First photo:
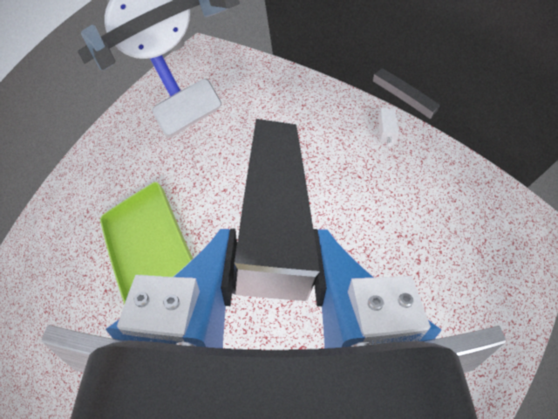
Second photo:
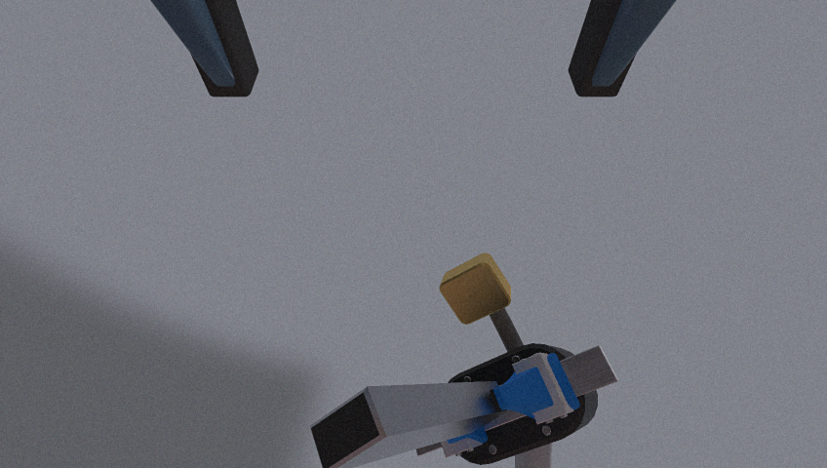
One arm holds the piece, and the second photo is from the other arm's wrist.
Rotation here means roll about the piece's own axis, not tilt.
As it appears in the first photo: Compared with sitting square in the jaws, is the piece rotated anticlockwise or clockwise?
Clockwise
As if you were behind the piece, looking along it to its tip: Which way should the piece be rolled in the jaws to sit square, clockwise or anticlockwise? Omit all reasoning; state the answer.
Anticlockwise
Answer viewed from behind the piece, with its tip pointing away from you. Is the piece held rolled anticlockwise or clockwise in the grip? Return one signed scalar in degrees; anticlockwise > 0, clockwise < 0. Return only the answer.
-8
